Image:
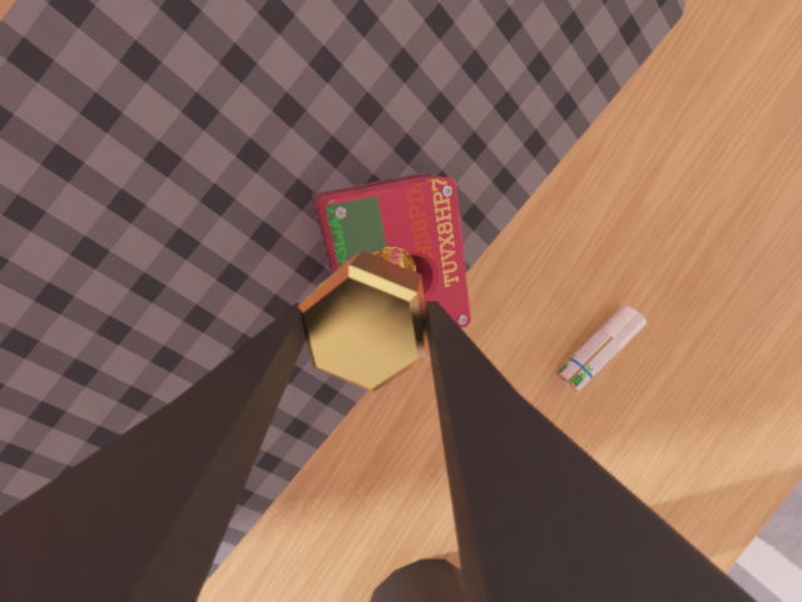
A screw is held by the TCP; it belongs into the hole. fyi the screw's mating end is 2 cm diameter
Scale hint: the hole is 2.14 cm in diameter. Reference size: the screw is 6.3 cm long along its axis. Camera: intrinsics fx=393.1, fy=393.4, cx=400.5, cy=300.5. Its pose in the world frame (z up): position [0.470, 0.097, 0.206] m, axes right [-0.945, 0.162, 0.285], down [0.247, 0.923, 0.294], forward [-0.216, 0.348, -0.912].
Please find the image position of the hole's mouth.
(412, 279)

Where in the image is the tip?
(392, 269)

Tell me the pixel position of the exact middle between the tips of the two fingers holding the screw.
(367, 313)

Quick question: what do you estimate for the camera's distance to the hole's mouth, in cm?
17.8 cm

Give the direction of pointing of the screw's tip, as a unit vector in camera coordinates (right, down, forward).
[0.11, -0.34, 0.93]

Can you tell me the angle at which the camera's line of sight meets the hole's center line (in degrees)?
23 degrees

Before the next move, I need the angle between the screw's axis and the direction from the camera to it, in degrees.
17 degrees

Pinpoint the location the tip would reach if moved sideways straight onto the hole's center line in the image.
(422, 287)

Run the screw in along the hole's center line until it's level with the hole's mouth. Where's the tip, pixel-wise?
(383, 262)

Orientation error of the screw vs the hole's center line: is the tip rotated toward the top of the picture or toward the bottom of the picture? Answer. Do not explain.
up

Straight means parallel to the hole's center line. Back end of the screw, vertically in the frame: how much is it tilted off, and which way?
2°, down

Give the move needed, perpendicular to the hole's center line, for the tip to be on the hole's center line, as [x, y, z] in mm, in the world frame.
[-11.6, 10.4, 0.0]

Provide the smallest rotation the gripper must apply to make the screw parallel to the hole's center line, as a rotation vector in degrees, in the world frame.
[-2, -23, 0]

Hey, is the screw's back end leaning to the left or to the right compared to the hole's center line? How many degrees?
left, 23 degrees

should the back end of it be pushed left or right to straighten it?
right

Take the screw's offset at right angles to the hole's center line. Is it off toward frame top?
Yes

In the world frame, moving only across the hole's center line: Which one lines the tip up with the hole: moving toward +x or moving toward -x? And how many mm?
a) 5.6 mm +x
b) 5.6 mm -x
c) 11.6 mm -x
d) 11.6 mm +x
c

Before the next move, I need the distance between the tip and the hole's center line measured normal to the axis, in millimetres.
15.6 mm
